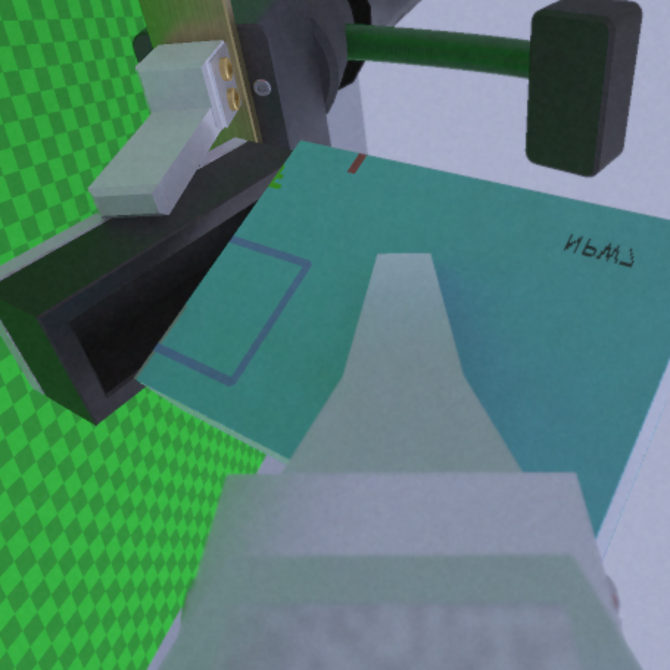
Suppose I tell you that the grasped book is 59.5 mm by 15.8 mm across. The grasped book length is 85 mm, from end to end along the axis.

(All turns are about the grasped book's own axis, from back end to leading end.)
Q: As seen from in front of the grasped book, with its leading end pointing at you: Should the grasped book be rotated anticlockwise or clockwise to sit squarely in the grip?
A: anticlockwise

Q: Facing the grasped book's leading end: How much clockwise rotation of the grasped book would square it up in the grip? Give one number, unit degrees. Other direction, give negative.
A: -31

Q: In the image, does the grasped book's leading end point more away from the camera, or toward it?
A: away

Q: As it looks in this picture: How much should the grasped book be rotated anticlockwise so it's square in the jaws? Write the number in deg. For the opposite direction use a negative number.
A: -31
